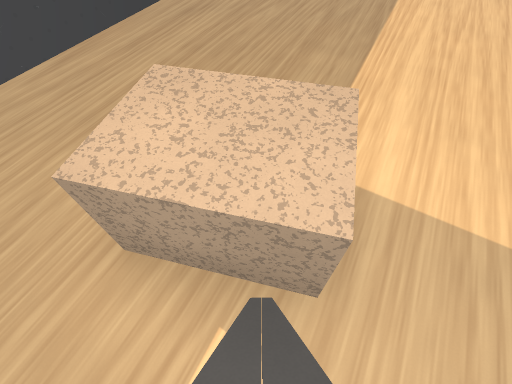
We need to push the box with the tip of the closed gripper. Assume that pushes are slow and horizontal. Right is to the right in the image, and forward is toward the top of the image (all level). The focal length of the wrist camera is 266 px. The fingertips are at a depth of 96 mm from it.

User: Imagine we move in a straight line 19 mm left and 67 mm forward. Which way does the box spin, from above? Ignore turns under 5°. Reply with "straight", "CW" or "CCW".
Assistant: straight

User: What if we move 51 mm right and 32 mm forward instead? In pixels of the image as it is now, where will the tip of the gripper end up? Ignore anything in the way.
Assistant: (380, 225)

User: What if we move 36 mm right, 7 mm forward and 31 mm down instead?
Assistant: (337, 304)

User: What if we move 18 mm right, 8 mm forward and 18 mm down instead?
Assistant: (302, 295)

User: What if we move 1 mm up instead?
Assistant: (261, 303)

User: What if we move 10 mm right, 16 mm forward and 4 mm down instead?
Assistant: (284, 264)

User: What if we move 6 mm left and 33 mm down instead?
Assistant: (247, 322)

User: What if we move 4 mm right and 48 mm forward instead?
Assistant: (269, 195)
